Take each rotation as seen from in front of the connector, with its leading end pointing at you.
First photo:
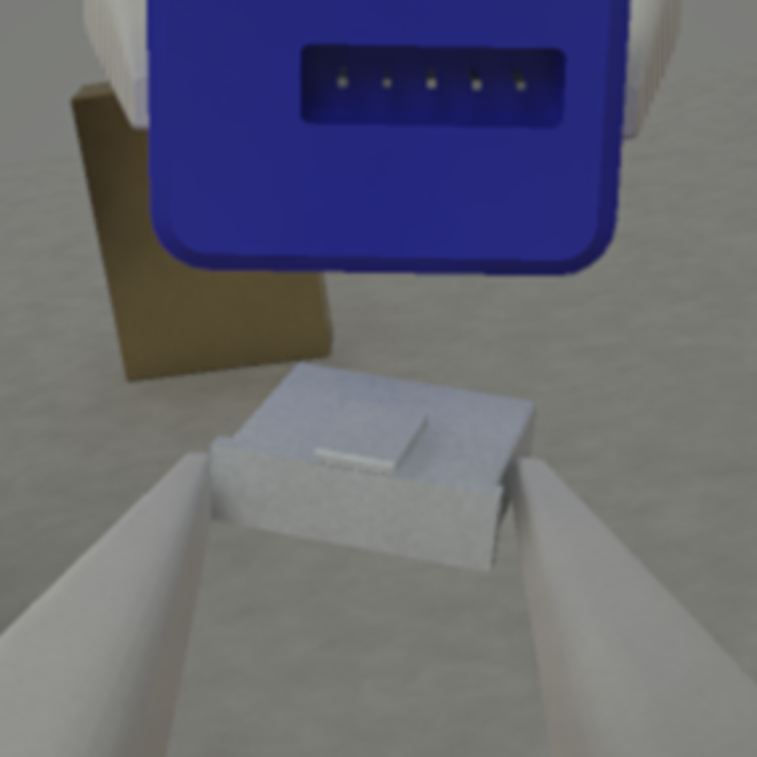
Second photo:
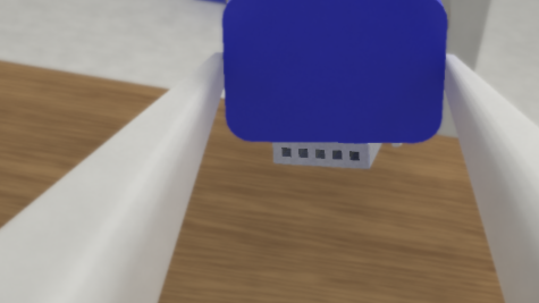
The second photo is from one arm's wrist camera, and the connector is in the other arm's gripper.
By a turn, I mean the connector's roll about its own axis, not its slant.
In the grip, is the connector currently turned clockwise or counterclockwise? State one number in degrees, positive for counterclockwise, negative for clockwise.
+4
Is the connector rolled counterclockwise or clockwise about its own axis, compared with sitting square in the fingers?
counterclockwise
